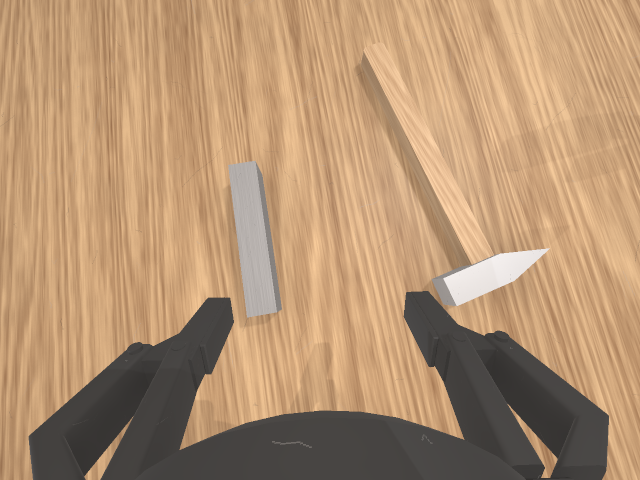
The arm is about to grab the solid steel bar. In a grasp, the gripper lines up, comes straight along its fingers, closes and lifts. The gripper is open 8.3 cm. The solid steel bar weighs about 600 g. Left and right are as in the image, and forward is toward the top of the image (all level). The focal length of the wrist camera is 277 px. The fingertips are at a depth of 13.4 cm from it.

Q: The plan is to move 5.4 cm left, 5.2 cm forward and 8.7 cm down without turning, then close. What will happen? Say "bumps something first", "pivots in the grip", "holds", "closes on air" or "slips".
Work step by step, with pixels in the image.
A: Open fingertips: (202, 236) and (303, 233)
Their height above the table: 1.5 cm
Way in: clear.
The fingers overlap it by 2.0 cm from their tips.
Width at the pads: 2.4 cm
Once gripped, the pads press on it head-on.
Weight: about 600 g
Center of mass: (255, 238)
The pads can hold that.
Answer: holds
